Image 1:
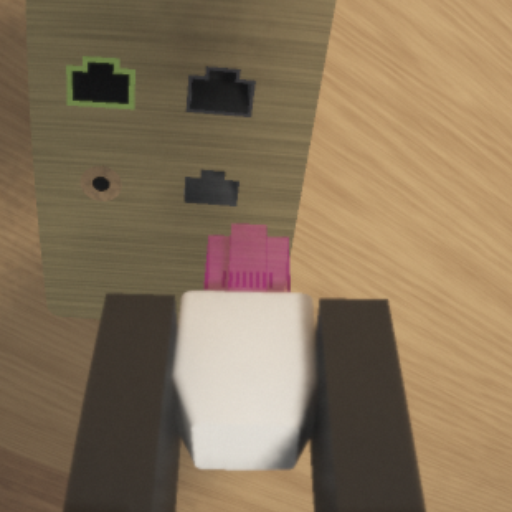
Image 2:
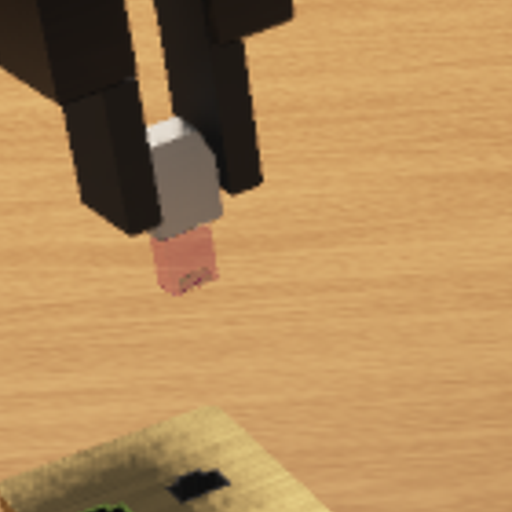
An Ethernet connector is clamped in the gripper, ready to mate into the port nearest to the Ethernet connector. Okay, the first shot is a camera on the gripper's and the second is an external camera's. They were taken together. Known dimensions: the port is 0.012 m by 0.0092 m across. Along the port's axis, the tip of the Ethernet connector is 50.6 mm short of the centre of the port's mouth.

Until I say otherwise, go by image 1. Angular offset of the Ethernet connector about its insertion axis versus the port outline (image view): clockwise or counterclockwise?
counterclockwise
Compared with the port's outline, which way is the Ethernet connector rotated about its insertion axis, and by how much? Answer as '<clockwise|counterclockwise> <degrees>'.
counterclockwise 5
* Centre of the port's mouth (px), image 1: (220, 96)
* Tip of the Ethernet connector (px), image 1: (248, 252)
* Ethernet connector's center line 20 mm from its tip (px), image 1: (246, 352)
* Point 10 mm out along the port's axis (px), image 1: (218, 120)
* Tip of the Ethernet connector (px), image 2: (188, 282)
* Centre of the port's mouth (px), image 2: (198, 485)
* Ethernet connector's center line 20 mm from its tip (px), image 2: (174, 198)
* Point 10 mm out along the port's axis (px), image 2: (193, 449)
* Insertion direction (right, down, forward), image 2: [0.07, 0.74, 0.67]
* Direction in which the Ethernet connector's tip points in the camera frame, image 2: [0.09, 0.73, 0.68]
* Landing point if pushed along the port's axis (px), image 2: (217, 476)
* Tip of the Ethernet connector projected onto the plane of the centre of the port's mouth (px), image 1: (247, 94)
